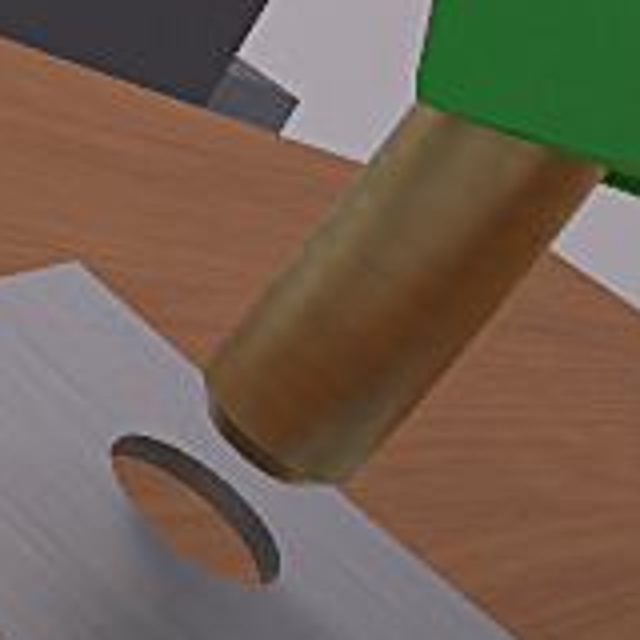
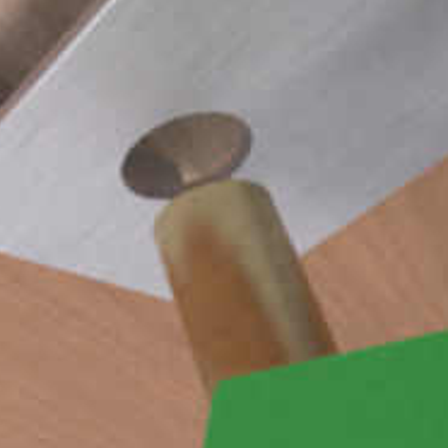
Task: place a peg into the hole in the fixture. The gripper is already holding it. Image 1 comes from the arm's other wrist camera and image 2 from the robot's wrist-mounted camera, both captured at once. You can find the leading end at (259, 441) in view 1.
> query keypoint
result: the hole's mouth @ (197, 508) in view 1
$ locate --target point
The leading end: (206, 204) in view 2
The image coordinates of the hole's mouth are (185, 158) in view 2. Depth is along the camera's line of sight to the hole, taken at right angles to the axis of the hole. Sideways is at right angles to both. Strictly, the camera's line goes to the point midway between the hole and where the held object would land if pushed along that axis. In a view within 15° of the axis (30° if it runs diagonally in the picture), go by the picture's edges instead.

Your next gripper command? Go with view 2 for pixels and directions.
It's lined up and straight, so guide it straight in.
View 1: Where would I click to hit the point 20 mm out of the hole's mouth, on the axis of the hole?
(399, 277)
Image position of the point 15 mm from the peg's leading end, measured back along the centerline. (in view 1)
(412, 261)
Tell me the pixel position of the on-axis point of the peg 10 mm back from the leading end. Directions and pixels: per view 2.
(236, 283)
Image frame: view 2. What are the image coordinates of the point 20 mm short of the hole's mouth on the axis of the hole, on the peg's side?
(244, 313)
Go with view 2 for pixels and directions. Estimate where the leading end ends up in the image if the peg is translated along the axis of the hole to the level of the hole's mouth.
(189, 159)
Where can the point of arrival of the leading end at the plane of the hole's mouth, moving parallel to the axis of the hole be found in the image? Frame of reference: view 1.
(195, 510)
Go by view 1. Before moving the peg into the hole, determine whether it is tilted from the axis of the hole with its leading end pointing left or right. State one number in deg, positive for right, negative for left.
0
